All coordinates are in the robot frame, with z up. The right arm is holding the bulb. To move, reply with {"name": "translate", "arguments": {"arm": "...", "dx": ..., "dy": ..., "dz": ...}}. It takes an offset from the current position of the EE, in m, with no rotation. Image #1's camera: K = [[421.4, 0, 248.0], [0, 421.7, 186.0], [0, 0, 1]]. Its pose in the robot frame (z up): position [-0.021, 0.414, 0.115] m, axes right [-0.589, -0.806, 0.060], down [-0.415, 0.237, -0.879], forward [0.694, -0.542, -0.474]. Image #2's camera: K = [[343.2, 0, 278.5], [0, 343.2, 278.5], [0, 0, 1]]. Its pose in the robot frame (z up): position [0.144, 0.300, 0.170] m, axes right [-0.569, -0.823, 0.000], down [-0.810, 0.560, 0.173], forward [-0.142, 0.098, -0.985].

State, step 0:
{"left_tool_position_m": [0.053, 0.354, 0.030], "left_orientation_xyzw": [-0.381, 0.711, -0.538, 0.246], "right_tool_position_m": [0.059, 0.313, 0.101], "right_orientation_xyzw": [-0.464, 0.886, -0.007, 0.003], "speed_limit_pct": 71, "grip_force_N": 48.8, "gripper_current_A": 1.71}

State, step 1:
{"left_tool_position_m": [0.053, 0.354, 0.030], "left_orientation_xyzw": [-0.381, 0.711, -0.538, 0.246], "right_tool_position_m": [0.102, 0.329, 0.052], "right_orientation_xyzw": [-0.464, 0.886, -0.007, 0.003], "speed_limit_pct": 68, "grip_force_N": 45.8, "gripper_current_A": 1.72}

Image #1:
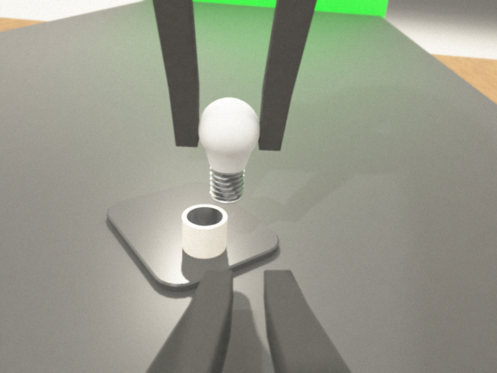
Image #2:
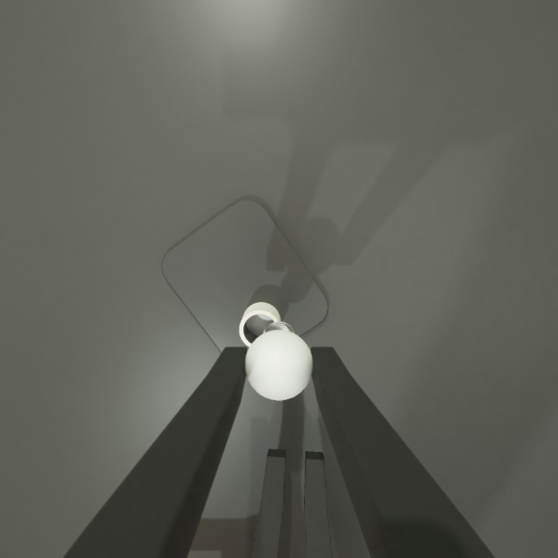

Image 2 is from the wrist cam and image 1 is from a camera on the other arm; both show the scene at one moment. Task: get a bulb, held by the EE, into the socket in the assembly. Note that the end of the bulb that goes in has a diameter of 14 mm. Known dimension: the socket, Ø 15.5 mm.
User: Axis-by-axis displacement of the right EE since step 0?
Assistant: [0.043, 0.016, -0.049]
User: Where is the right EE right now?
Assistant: [0.102, 0.329, 0.052]
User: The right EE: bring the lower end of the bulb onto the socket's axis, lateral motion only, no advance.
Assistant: {"name": "translate", "arguments": {"arm": "right", "dx": 0.004, "dy": 0.008, "dz": 0.000}}
